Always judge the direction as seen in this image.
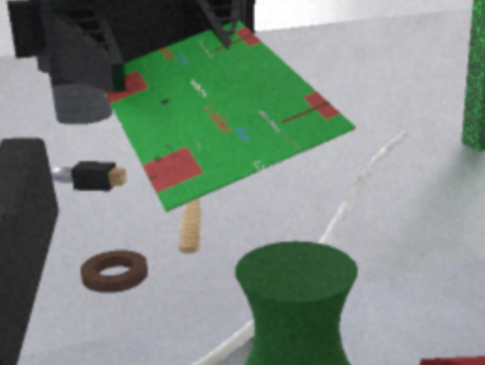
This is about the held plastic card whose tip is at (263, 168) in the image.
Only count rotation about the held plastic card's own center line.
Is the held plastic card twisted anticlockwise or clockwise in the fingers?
Anticlockwise

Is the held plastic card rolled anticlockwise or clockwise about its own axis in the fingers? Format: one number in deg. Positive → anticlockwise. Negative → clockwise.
15.6
